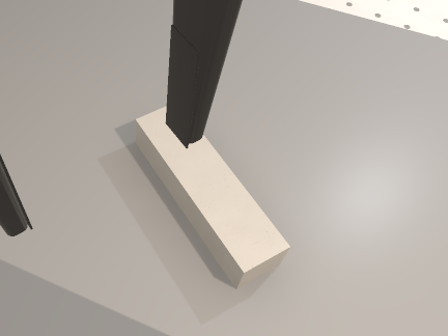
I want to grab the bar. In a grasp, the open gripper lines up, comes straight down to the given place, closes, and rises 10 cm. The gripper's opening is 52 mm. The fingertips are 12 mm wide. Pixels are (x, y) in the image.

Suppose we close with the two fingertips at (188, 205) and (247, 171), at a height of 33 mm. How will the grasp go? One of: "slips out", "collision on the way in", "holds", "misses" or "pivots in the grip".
misses
